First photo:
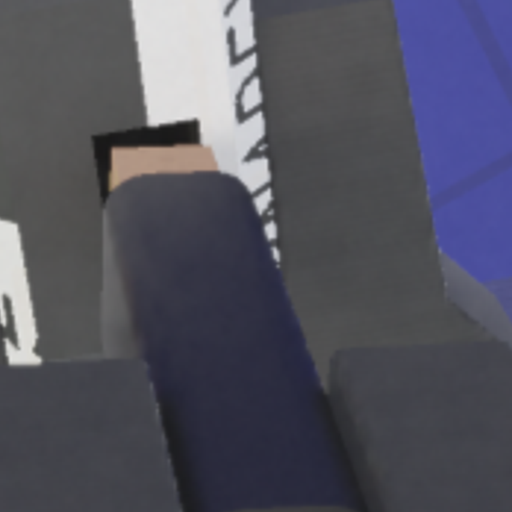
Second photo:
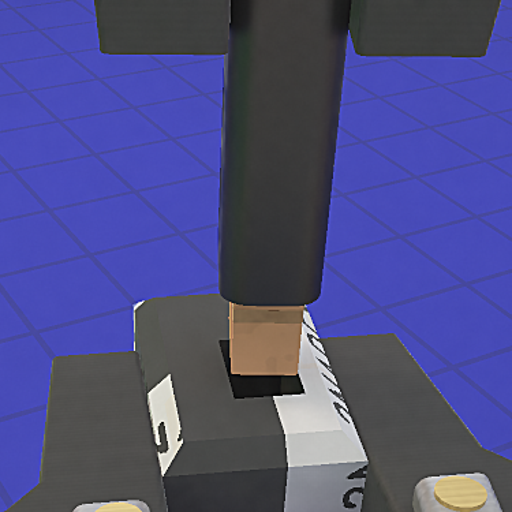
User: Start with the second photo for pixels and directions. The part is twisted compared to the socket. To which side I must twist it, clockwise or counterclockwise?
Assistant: Counterclockwise

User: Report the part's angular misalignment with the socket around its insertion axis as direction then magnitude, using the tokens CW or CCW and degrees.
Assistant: CW 8
